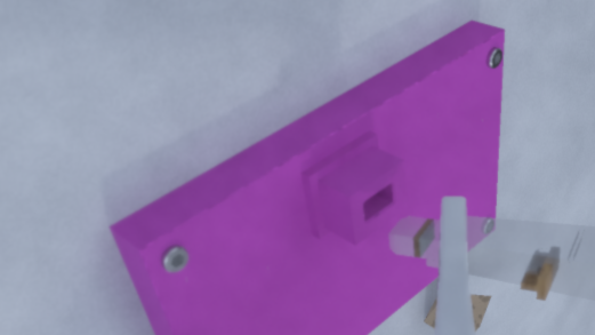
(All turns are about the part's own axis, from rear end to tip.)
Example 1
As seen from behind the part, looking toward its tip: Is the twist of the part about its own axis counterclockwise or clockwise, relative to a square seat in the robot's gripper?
Clockwise
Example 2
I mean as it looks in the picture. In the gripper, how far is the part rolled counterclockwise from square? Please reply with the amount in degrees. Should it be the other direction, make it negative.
-11
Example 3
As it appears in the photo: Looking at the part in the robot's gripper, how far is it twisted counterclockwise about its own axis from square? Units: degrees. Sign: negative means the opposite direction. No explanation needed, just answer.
-11
